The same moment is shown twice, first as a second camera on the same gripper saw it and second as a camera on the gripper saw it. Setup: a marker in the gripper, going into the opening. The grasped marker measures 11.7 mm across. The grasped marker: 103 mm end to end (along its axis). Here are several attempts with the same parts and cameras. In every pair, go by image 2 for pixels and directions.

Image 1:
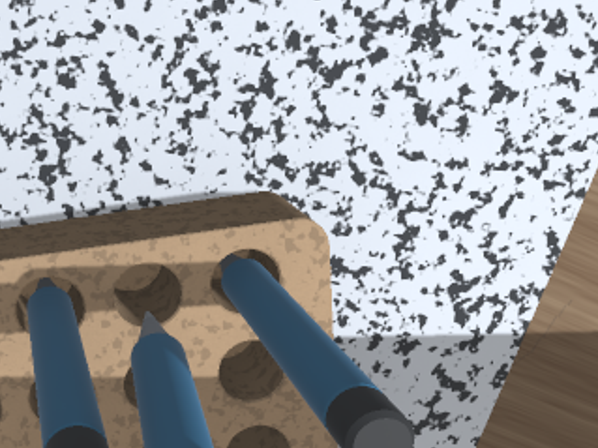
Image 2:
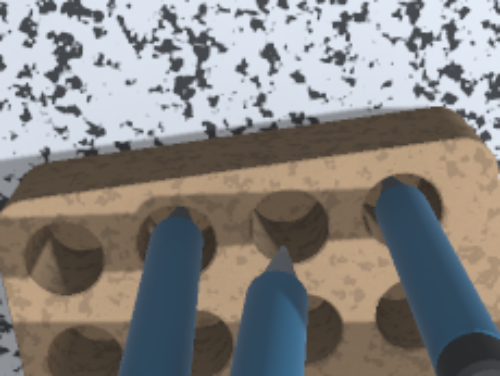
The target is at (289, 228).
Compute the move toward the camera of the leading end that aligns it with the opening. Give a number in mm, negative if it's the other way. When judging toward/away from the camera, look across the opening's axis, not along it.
0.7
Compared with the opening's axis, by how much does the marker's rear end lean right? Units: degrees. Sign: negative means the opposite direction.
-5

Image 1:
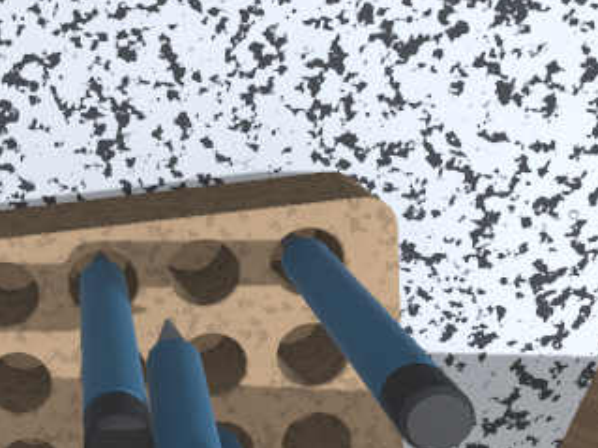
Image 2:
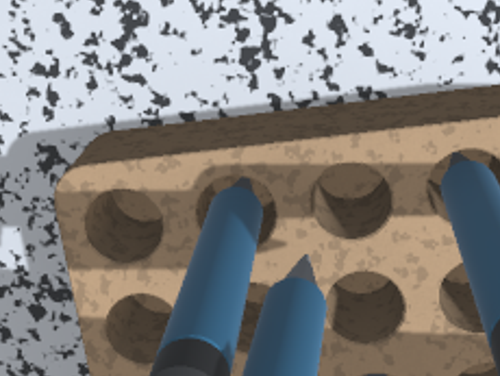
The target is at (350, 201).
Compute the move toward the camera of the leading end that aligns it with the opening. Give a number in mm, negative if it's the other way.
9.8
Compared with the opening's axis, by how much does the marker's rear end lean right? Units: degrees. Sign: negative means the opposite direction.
-3

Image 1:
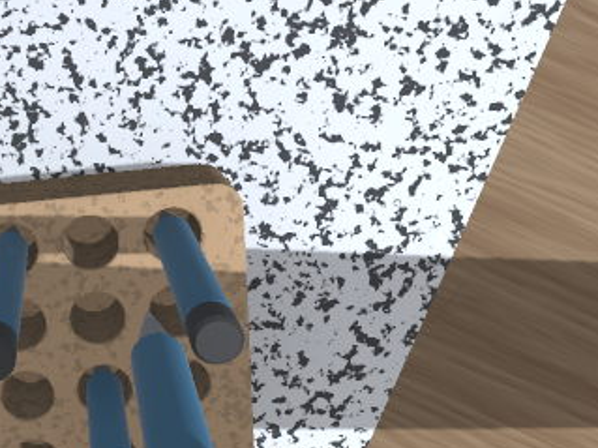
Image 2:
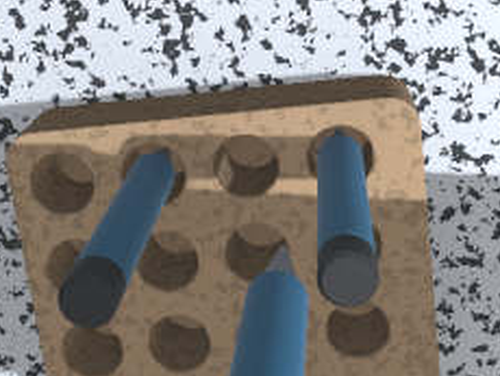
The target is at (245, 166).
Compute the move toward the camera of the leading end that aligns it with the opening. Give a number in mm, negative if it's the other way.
-2.0
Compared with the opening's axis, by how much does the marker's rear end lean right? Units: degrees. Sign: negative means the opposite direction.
-1

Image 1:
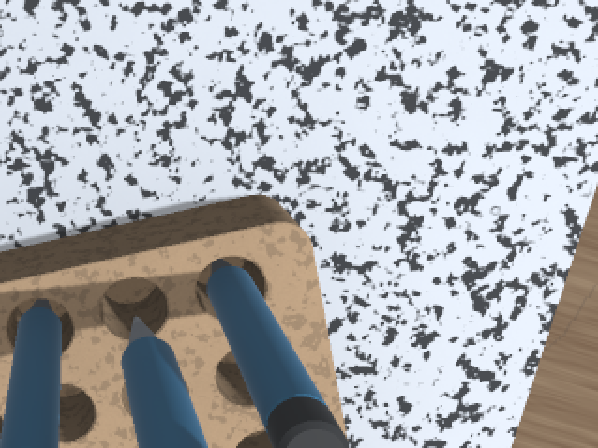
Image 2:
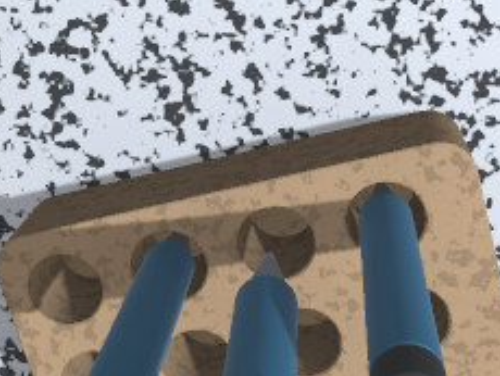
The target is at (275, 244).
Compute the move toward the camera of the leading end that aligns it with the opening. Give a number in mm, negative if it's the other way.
-2.5
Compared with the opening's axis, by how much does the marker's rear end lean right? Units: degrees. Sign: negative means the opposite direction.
2
